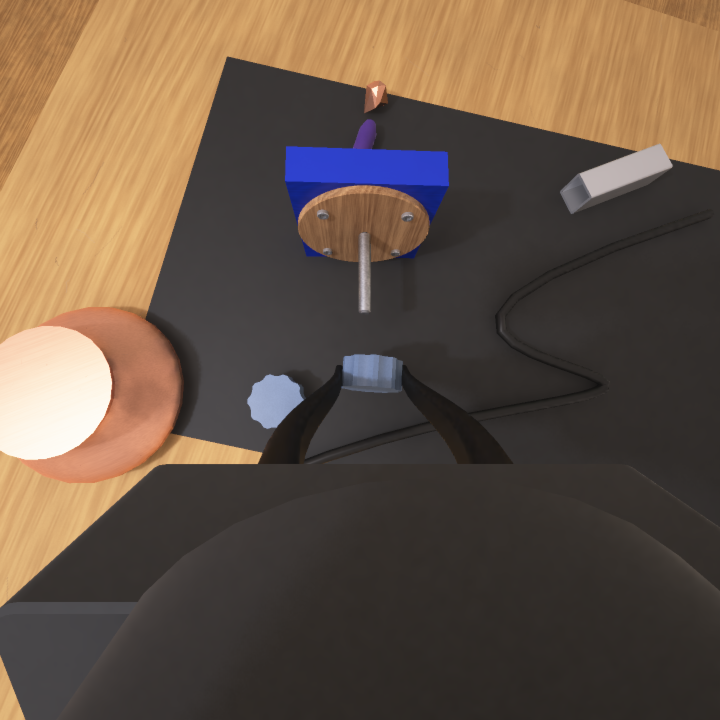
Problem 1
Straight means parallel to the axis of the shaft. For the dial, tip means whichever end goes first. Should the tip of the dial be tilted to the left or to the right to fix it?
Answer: The tip should be tilted to the left.
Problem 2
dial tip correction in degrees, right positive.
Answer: -4
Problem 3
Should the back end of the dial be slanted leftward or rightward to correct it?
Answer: It should be slanted rightward.
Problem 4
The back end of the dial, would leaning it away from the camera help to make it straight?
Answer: Yes
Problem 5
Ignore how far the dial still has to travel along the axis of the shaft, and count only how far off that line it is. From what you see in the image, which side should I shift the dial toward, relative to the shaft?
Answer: The left
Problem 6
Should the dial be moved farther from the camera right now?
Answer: No
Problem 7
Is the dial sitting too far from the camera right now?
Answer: Yes
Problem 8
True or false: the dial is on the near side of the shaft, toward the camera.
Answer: False
